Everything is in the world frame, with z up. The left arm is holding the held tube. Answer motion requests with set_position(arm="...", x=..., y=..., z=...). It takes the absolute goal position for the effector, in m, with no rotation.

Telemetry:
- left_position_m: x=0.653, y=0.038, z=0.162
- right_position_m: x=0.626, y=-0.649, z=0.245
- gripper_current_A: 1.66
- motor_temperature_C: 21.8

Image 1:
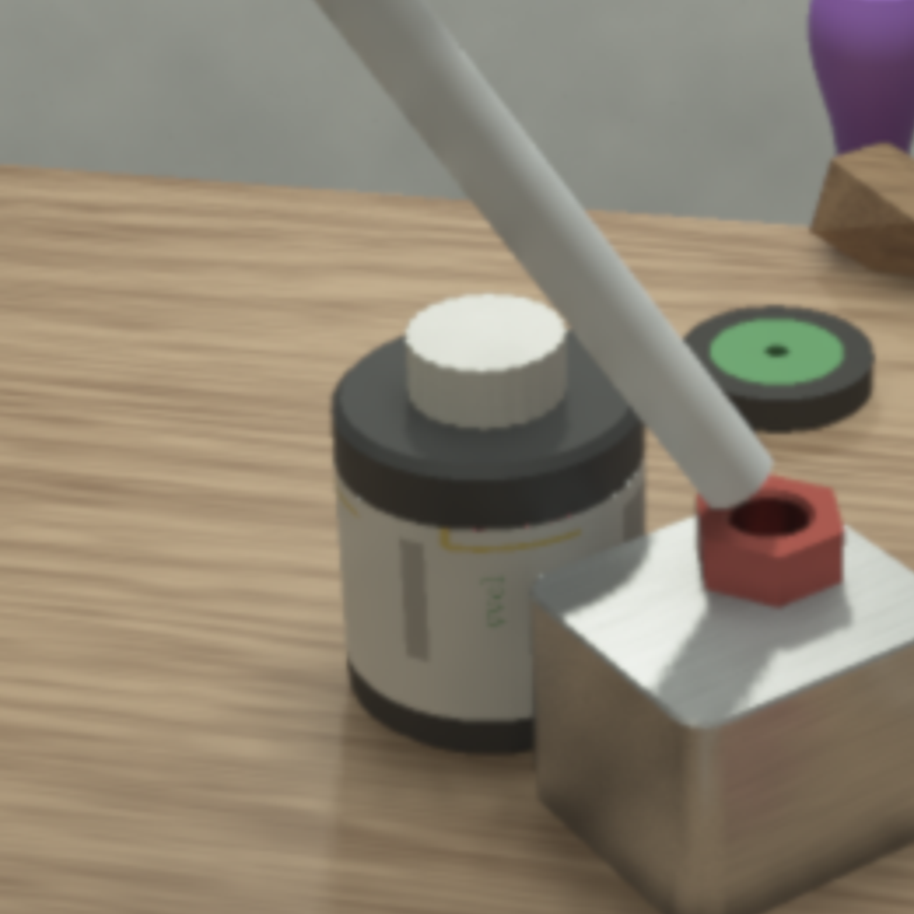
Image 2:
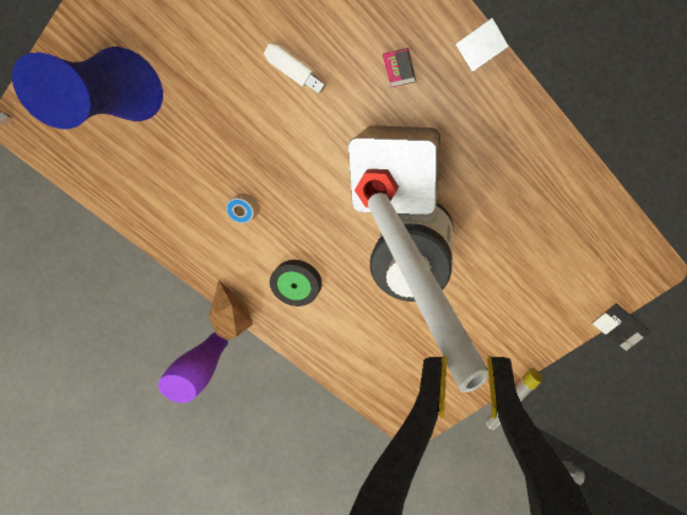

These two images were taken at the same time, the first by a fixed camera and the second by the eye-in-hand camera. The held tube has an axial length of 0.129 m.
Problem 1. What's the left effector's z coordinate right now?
0.162

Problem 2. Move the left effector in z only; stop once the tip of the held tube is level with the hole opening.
set_position(arm="left", x=0.653, y=0.038, z=0.157)
